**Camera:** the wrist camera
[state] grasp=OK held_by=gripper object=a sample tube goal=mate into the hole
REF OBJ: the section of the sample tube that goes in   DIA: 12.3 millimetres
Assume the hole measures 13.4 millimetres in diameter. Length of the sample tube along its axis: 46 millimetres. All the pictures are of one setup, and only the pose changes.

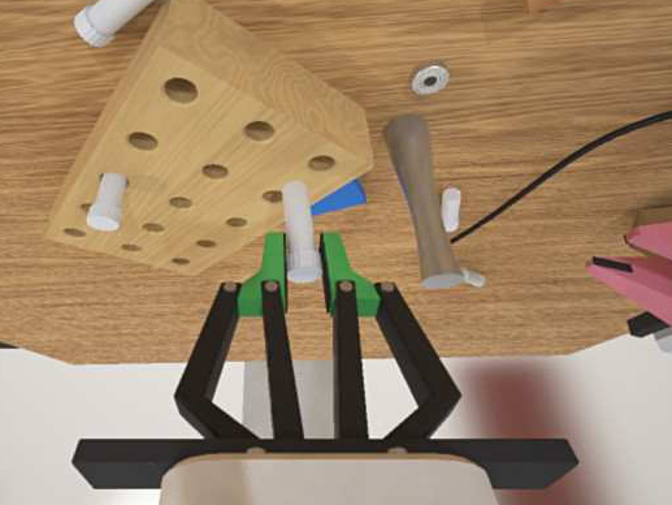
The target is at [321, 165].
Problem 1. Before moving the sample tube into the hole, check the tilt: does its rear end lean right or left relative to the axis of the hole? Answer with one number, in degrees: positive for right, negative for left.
4

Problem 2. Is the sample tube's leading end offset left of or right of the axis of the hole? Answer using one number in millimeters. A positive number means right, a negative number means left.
-14.2

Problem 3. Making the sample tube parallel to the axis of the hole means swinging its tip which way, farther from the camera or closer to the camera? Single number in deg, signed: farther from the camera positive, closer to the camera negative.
-5
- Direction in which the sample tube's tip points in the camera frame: [-0.06, -0.78, 0.62]
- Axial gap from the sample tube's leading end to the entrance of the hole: 13.4 mm

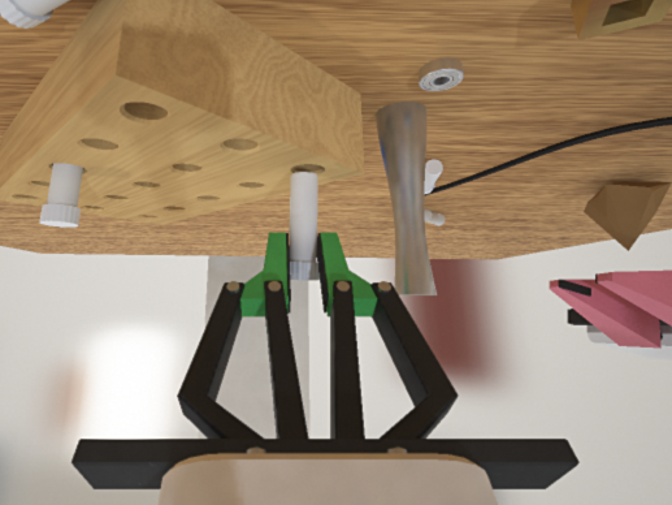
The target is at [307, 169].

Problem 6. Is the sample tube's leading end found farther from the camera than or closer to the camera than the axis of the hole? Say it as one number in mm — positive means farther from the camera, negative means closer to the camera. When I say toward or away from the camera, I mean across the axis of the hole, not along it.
-0.5

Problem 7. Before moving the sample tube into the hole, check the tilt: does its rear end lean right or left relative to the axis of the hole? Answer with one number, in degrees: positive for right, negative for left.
-2

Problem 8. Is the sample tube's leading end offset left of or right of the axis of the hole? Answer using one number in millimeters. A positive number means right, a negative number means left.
-1.5

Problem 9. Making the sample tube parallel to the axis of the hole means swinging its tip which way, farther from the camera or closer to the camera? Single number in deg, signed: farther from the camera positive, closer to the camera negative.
6
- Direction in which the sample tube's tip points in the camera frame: [0.03, -0.99, 0.15]
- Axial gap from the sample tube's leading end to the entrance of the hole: 2.3 mm
